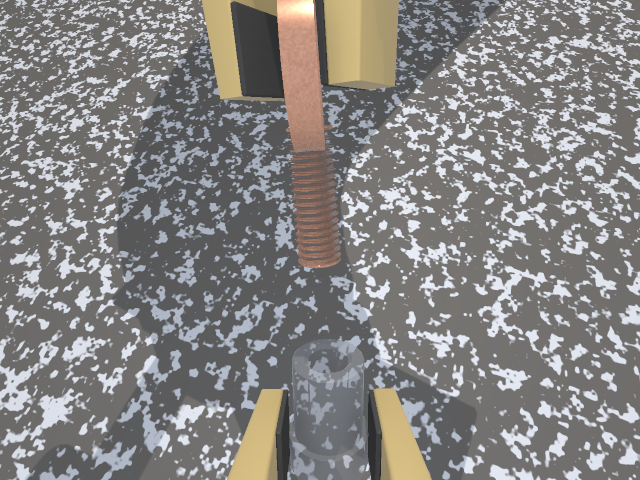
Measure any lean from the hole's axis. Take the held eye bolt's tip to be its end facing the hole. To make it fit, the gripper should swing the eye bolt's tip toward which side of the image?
Left
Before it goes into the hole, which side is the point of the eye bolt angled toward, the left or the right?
It's angled toward the right.
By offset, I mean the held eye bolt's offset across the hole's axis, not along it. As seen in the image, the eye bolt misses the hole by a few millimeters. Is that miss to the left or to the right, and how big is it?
To the left, 1.7 mm
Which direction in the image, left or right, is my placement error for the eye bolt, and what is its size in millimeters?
Left, 1.7 mm
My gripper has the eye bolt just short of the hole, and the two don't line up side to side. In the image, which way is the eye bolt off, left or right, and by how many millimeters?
Left, 1.7 mm
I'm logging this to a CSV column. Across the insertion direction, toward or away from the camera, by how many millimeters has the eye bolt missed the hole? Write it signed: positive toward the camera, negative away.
1.5
